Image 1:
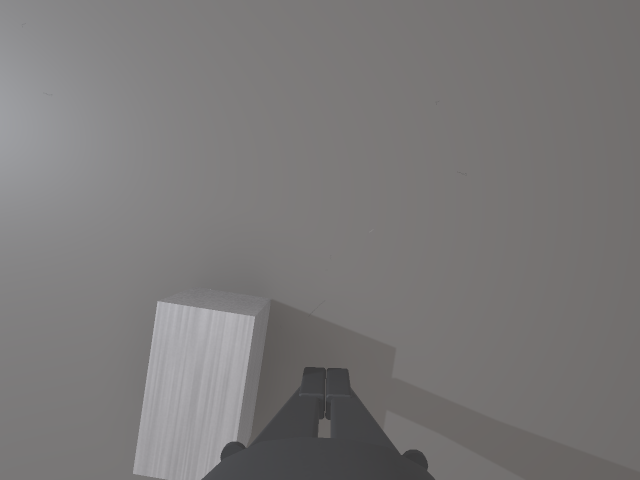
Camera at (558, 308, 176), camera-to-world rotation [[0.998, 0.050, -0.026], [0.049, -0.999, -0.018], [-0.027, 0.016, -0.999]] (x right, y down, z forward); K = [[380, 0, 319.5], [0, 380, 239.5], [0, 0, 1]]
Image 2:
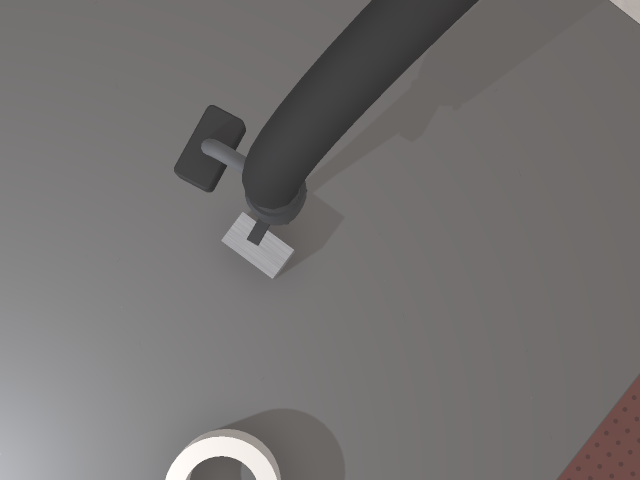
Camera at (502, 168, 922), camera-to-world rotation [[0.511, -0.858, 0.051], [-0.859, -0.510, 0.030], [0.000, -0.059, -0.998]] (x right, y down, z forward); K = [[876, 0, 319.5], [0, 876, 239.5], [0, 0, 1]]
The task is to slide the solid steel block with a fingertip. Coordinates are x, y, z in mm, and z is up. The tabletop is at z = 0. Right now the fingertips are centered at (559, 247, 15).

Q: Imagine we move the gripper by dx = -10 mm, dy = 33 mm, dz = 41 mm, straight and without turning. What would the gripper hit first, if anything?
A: Nothing

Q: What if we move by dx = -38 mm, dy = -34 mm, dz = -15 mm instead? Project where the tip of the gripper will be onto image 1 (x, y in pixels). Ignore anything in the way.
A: (240, 432)
